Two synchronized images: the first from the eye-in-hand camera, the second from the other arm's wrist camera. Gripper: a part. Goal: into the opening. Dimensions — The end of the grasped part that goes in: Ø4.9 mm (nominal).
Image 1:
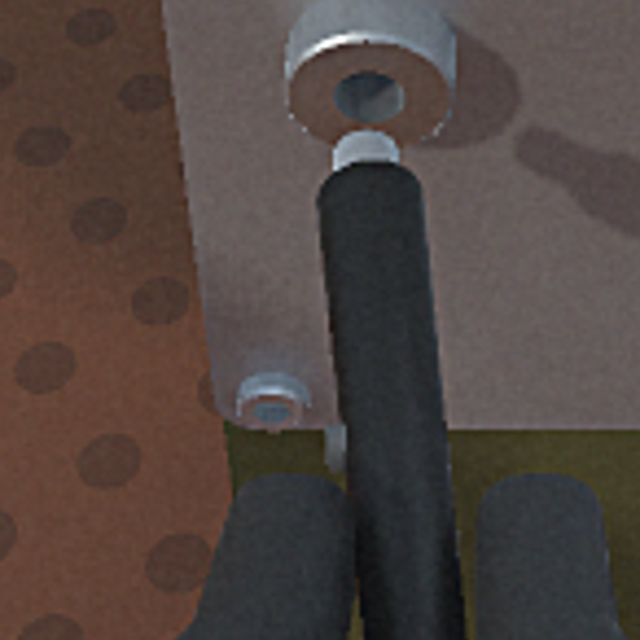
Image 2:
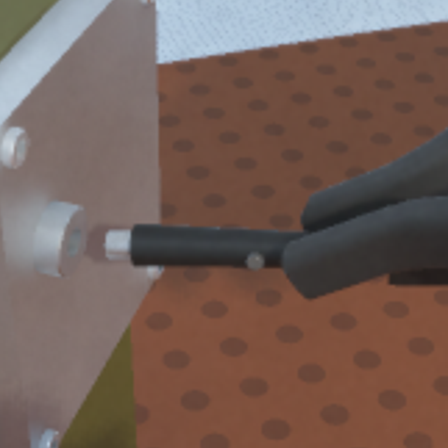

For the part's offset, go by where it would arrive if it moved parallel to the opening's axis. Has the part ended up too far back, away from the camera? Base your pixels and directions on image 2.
No

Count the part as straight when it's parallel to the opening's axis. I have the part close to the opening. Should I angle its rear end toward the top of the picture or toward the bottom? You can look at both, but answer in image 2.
Bottom

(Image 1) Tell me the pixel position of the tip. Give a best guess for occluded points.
(365, 154)

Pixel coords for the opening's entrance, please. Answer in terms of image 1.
(369, 97)

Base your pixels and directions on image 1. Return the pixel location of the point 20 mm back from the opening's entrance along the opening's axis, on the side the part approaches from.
(355, 316)

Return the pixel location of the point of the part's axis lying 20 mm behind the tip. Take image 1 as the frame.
(386, 359)

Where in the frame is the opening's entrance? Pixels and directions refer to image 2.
(74, 242)

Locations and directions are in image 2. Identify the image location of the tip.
(109, 244)

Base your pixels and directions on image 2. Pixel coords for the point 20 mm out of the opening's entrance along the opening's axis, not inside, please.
(180, 266)

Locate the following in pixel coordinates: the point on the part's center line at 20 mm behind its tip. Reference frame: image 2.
(220, 247)

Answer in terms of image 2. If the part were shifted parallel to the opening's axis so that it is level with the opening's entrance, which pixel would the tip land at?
(74, 236)

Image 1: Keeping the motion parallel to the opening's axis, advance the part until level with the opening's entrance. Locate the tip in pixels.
(369, 86)

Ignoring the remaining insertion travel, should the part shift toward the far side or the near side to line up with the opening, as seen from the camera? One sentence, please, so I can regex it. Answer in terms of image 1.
It should shift toward the far side.
